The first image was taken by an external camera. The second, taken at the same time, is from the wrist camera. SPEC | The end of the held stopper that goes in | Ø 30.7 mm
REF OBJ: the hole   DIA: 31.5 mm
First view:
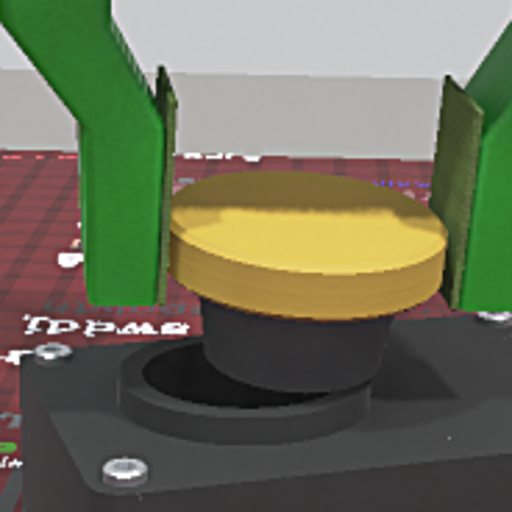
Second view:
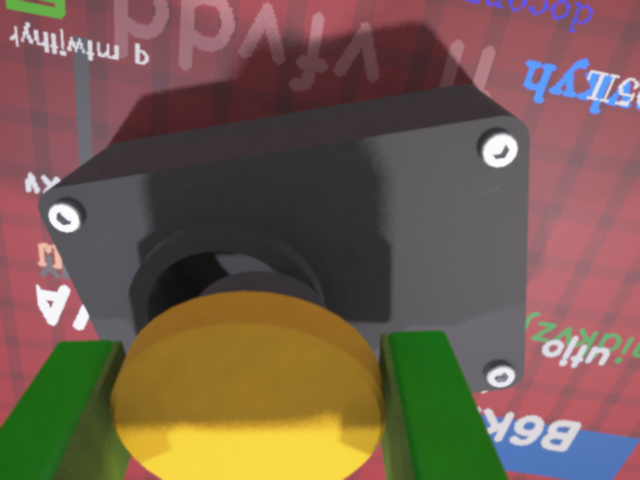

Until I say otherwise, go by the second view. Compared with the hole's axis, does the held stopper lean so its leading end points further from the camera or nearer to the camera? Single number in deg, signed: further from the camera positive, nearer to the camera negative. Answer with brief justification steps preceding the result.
Leading end at [261, 326]
20 mm back along its center line: [251, 412]
If it were straight, that would be at [244, 404]
The difference has a component of 7.4 px further from the camera
At about 4.51 px/mm, that's 7.4 / 4.51 = 1.6 mm
Its rear end leans asin(1.6 / 20) = 5° that way, so its leading end points nearer to the camera
Answer: -5
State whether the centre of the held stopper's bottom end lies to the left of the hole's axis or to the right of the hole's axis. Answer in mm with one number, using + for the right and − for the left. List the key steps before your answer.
Leading end at [261, 326], hole at [226, 319]
Gap along the axis ≈ 2.5 mm
Pushed straight in, it lands at [263, 318]
Its miss has a component of 35.6 px to the right
Scale that way ≈ 5.02 px/mm
Offset = 35.6 / 5.02 = 7.1 mm
Answer: 7.1
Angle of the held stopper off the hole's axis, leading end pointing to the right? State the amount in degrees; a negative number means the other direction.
-4
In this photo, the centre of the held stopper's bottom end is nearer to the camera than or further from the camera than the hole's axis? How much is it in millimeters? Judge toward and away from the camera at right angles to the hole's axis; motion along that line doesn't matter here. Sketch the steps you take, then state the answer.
The second view: leading end at [261, 326], hole at [226, 319]
The first view: leading end at [291, 354], hole at [244, 372]
Let g be the gap along the axis, d the offset away from the second view's camera, and s the offset to the right in the second view
s ≈ 7.1 mm
In the second view it looks -0.7 mm out along the axis: 0.62 g + 0.78 d - 0.04 s = -0.7
In the first view it looks 2.8 mm out along the axis: 0.94 g - 0.33 d - 0.05 s = 2.8
Solving: g = 2.5 mm, d = -2.5 mm
Answer: 2.5 mm nearer
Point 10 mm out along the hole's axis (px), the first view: [245, 310]
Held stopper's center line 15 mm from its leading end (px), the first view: [300, 264]
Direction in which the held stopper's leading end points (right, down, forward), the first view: [-0.07, 0.92, 0.39]
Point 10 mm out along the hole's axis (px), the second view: [215, 353]
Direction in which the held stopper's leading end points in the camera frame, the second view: [-0.02, -0.55, 0.84]
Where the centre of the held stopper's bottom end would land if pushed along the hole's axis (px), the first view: [291, 370]
